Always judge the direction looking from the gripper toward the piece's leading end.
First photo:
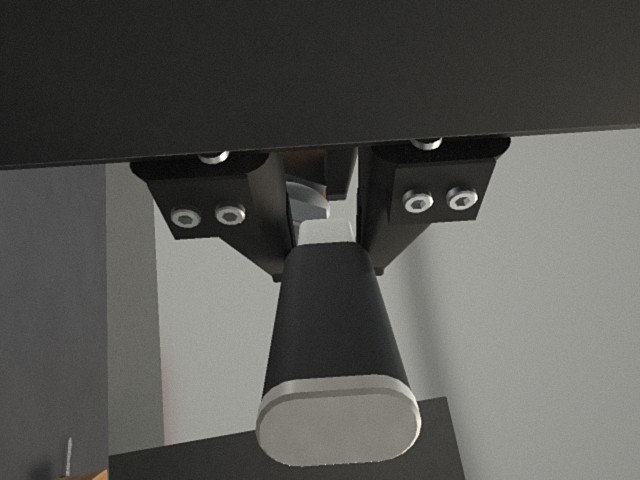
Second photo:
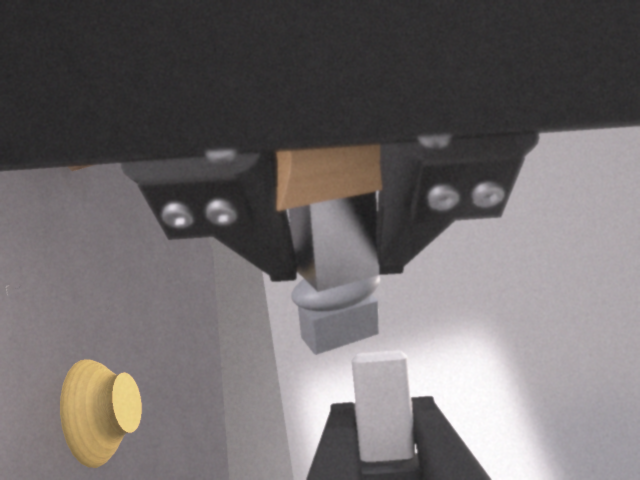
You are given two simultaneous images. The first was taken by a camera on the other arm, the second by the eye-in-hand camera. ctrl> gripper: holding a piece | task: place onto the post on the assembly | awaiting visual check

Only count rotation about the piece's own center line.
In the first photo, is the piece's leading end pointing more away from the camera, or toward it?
Toward
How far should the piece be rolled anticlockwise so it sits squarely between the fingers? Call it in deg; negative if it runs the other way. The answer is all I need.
-25
